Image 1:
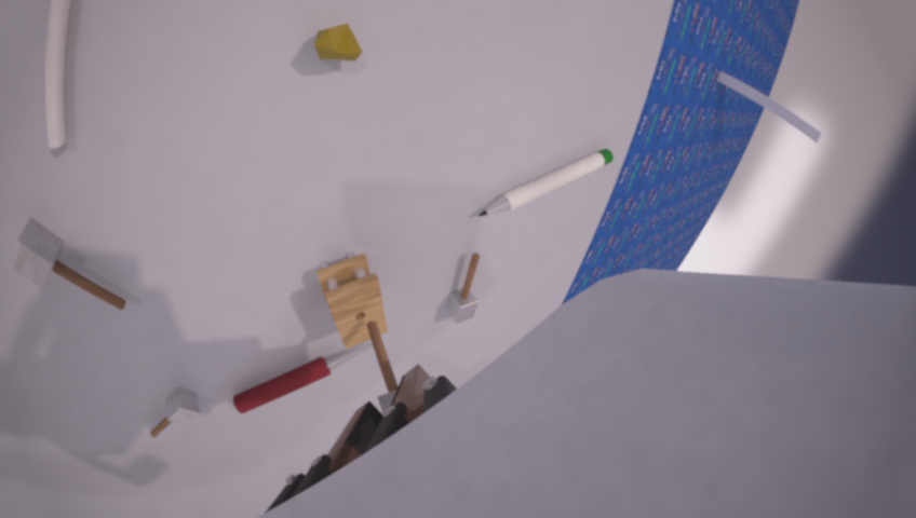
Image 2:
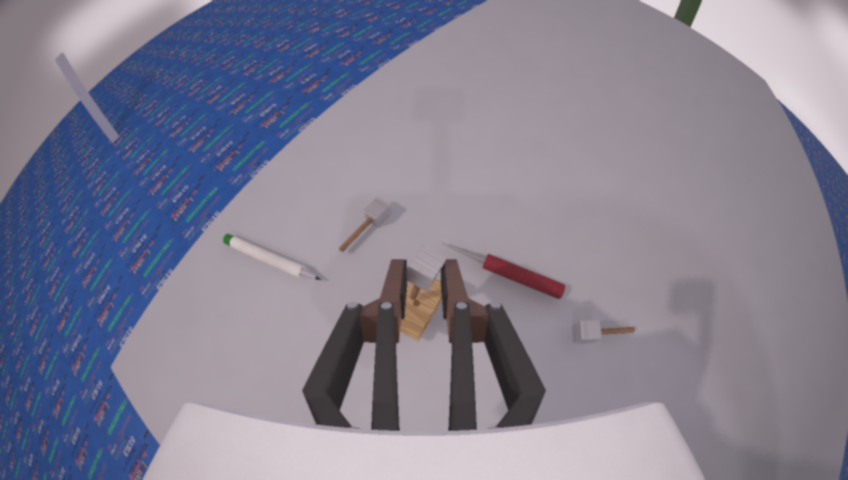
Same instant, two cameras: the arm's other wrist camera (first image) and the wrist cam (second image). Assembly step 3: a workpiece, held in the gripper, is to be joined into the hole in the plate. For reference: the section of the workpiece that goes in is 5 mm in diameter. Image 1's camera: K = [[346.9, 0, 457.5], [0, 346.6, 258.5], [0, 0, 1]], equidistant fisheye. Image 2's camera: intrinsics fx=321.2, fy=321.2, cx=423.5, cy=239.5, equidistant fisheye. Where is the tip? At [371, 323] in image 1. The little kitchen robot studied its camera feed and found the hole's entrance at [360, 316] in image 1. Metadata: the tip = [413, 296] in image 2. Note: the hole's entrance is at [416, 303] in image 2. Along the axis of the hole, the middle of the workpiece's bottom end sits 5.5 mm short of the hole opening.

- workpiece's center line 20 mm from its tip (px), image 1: [382, 359]
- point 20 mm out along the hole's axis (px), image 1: [376, 347]
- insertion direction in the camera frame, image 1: [-0.52, -0.63, 0.58]
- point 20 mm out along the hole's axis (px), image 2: [416, 293]
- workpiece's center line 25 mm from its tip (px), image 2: [418, 284]
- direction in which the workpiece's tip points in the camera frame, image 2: [-0.17, 0.48, 0.86]
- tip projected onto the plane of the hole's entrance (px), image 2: [413, 299]
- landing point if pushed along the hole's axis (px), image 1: [366, 314]

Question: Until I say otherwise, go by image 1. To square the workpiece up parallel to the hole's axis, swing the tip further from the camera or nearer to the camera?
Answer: further

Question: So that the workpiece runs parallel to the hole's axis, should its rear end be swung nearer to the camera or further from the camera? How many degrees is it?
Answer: nearer, 3°

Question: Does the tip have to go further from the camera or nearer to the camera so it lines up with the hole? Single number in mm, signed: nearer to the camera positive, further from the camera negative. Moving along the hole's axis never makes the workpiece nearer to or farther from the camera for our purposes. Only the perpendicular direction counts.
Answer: 1.5

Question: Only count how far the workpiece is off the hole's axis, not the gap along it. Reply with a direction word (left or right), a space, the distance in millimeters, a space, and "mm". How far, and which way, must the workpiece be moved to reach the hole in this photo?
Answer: left 3.2 mm

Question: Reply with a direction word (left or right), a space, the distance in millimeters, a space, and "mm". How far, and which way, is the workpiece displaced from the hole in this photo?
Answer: right 3.2 mm

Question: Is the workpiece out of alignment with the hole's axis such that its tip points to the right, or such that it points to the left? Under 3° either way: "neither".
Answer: right

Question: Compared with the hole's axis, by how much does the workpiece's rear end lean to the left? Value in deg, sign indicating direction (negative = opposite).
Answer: 9

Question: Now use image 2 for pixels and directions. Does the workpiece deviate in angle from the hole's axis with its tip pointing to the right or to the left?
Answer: left

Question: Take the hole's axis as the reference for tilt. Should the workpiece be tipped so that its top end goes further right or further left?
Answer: left

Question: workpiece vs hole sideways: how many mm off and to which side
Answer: 2.2 mm, left

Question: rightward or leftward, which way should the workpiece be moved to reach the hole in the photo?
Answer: rightward
